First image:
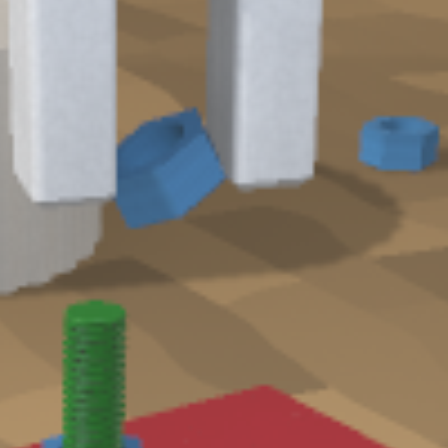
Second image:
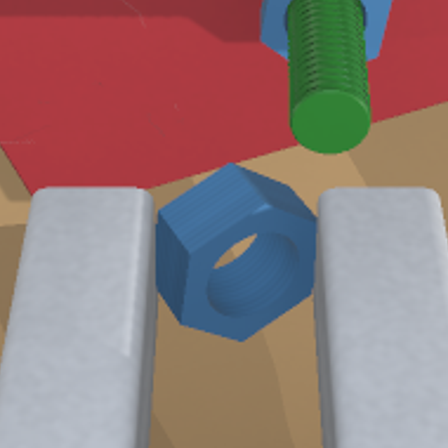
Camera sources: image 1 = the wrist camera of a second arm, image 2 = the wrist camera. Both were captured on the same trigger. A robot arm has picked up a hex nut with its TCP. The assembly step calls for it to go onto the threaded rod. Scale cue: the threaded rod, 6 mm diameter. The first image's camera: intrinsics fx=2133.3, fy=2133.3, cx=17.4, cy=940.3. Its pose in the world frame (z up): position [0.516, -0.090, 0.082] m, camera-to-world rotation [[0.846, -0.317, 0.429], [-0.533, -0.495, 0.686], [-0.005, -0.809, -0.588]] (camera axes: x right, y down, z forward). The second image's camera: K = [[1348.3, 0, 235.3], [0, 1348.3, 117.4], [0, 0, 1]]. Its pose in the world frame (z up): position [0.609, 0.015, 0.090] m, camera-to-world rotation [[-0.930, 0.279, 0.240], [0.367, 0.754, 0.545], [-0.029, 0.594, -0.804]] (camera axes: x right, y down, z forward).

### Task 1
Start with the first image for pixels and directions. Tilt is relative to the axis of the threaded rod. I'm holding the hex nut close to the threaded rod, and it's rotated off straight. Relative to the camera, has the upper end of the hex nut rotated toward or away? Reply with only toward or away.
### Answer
toward
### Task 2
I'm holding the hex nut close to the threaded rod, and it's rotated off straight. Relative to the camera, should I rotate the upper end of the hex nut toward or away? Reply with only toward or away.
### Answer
away
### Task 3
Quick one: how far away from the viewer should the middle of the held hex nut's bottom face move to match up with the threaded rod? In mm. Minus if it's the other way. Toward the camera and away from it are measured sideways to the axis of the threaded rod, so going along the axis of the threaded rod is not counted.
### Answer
-3.4
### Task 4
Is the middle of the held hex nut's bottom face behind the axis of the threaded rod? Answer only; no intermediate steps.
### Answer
yes
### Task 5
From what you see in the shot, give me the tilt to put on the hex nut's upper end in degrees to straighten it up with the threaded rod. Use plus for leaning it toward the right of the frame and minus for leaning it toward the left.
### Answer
27°
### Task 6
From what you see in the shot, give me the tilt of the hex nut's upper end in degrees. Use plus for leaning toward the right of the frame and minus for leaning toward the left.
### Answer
-27°
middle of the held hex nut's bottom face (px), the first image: x=175, y=194
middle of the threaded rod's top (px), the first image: x=95, y=310
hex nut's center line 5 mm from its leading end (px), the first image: x=151, y=146
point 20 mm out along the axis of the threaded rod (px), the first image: x=99, y=85
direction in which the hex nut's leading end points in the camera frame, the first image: [0.47, 0.64, 0.61]
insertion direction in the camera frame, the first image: [0.00, 0.81, 0.59]
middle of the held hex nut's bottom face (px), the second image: x=218, y=229
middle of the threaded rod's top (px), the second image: x=330, y=123
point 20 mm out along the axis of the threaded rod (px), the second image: x=339, y=325
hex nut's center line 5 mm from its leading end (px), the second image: x=252, y=274
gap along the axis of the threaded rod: 9.7 mm
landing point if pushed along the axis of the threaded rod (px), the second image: x=223, y=140
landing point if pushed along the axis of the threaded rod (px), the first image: x=171, y=299
